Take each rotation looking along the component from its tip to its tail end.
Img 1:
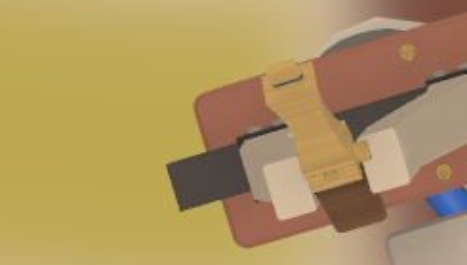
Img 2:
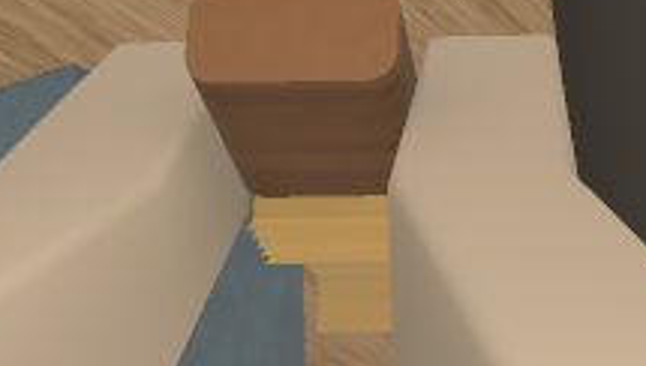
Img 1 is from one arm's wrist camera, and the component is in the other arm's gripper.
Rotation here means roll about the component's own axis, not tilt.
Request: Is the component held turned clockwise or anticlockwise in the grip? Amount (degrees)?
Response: 0 degrees
